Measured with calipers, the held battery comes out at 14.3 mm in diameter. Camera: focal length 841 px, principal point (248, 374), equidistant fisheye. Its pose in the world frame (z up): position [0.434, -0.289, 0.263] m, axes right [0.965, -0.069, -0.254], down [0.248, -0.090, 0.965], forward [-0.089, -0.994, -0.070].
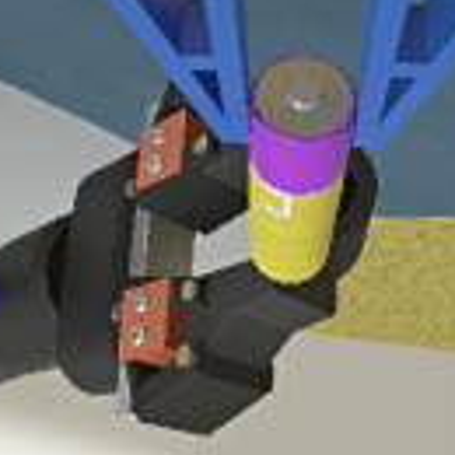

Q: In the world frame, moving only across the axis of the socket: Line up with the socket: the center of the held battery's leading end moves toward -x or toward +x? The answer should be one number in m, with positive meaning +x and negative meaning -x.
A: 0.000

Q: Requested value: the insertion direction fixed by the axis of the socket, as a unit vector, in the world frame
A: [0.00, -0.99, 0.15]

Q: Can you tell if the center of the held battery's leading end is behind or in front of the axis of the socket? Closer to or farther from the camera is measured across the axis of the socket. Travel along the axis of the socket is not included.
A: In front

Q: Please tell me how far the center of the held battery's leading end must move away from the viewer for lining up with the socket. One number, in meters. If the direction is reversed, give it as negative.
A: 0.019

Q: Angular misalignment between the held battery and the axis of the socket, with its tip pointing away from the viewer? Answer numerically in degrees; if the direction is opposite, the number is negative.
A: -2

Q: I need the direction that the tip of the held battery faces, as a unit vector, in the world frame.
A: [-0.02, -0.98, 0.18]

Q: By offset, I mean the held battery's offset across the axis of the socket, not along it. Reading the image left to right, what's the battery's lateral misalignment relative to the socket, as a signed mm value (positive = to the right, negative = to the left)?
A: -4 mm

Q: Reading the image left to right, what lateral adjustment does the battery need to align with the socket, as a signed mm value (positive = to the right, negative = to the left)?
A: +4 mm

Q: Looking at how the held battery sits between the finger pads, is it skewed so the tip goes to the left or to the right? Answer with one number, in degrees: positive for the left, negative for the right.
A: 2
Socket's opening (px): (313, 182)
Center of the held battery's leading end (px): (289, 247)
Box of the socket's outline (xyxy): [271, 146, 354, 220]
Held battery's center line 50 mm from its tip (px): (304, 96)
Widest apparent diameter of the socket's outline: 84 px
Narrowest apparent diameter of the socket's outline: 73 px
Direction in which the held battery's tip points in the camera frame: [0.01, 0.26, 0.97]
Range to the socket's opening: 17.4 cm
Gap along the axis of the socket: 0.011 m
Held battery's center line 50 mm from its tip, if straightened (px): (295, 104)
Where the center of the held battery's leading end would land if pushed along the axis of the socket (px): (288, 267)
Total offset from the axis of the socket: 0.020 m
